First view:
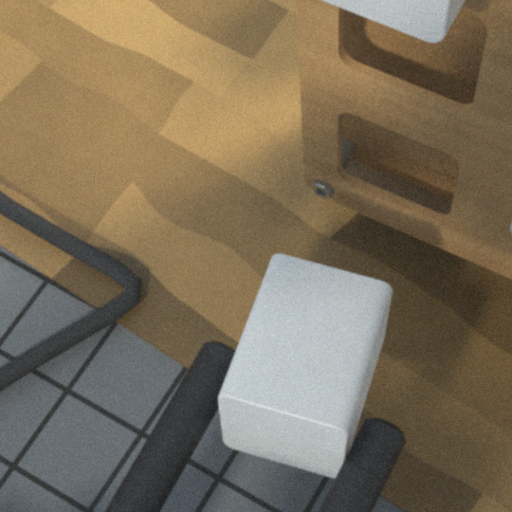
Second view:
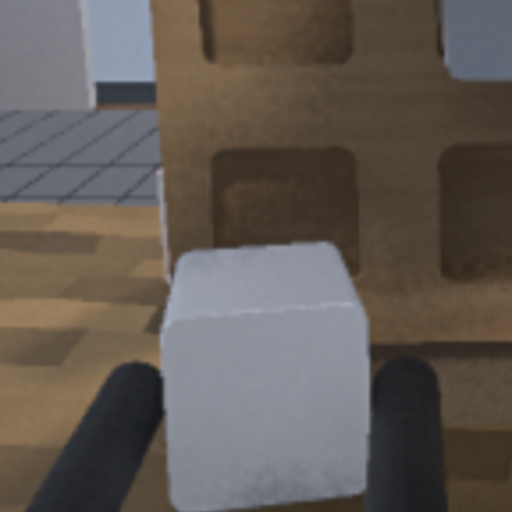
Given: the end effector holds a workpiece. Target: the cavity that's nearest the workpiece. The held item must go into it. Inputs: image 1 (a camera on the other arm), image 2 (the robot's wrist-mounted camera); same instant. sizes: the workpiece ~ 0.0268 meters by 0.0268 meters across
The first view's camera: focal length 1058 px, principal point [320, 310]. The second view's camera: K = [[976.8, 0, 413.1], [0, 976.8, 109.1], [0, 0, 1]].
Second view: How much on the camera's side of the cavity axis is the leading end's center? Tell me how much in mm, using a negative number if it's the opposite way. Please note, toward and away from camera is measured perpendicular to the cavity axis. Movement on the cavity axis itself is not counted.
-7.3
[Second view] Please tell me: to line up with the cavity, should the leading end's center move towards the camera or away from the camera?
towards
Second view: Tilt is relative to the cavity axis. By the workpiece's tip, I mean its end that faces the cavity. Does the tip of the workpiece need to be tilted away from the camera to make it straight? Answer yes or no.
no
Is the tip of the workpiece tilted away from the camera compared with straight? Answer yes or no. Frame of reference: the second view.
yes
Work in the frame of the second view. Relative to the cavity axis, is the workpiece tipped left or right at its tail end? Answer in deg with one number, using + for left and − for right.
-7
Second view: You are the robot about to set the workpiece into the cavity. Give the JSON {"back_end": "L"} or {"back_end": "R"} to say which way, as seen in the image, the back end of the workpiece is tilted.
{"back_end": "R"}
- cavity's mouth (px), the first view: [395, 169]
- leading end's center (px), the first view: [330, 299]
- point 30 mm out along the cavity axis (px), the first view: [336, 276]
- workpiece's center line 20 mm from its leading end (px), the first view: [303, 376]
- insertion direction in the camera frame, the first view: [0.45, -0.82, 0.36]
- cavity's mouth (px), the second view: [285, 218]
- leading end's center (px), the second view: [262, 325]
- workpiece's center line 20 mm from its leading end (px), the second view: [265, 367]
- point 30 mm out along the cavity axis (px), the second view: [264, 276]
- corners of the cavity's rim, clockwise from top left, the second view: [207, 148], [356, 146], [361, 286], [216, 288]
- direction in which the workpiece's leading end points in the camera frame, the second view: [-0.18, -0.10, 0.98]
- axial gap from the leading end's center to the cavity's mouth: 32.2 mm
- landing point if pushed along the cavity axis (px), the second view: [285, 255]
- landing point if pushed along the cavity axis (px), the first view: [391, 185]
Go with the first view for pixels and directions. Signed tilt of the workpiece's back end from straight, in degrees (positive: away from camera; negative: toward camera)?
-8°
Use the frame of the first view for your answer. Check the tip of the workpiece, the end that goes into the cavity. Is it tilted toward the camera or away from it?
Away from it
